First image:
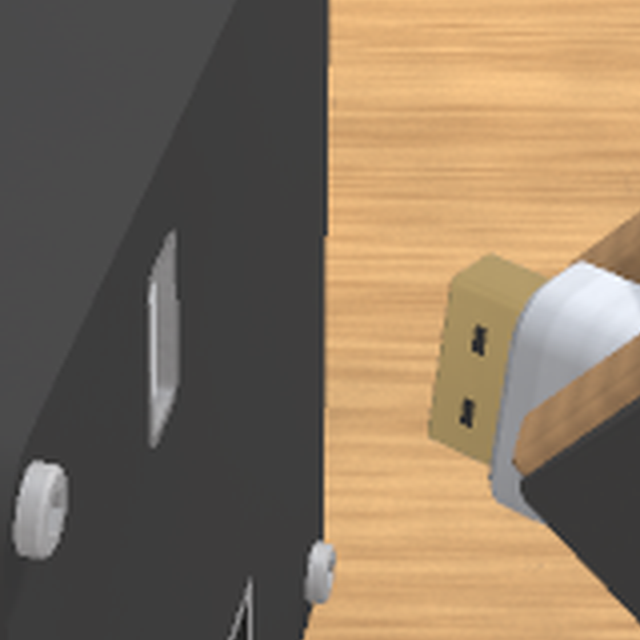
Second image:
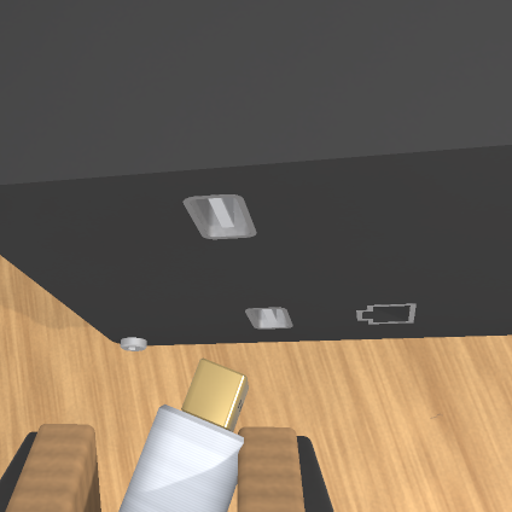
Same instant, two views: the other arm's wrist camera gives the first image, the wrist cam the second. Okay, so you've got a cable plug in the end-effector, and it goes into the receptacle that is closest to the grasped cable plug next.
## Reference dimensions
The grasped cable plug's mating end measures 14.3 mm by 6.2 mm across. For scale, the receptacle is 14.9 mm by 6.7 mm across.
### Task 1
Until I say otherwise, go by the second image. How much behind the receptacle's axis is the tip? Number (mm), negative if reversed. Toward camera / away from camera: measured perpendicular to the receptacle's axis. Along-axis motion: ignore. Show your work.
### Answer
The second image: tip at (226, 372), receptacle at (221, 218)
The first image: tip at (457, 344), receptacle at (162, 339)
Let g be the gap along the axis, d the offset away from the second image's camera, and s the offset to the right in the second image
s ≈ 0.7 mm
In the second image it looks 20.1 mm out along the axis: 0.92 g + 0.38 d = 20.1
In the first image it looks -3.1 mm across the axis (down is positive): 0.89 d - 0.46 s = -3.1
Solving: g = 23.1 mm, d = -3.1 mm
=> -3.1
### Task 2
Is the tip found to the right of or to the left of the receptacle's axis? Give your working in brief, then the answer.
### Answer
Tip at (226, 372), receptacle at (221, 218)
Gap along the axis ≈ 23.0 mm
Pushed straight in, it lands at (226, 209)
Its miss has a component of 4.7 px to the right
Scale that way ≈ 6.84 px/mm
Offset = 4.7 / 6.84 = 0.7 mm
=> Right
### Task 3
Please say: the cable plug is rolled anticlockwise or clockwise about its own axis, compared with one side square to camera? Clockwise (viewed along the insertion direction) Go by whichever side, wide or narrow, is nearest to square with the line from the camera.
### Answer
Anticlockwise
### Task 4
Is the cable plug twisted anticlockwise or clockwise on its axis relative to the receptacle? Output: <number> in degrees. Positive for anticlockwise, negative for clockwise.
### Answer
-9
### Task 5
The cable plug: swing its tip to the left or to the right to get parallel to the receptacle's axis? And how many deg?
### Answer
21° left
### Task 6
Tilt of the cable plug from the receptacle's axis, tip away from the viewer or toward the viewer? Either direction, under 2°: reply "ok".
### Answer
Toward
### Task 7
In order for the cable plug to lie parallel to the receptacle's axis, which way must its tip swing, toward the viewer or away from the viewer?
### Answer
Away
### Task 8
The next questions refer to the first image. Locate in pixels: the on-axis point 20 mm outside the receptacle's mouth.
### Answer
(414, 380)
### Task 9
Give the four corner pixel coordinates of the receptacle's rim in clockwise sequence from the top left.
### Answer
(172, 237), (174, 389), (153, 441), (150, 286)
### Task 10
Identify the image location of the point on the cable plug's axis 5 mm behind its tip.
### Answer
(515, 370)
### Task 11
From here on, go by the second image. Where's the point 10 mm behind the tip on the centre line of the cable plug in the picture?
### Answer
(198, 449)
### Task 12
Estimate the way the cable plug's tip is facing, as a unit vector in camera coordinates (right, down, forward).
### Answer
[0.37, -0.87, 0.32]
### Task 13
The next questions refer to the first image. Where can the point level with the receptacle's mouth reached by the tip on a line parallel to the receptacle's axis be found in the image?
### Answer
(166, 298)
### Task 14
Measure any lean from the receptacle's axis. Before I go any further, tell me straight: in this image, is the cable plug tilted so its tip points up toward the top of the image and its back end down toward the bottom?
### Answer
Yes
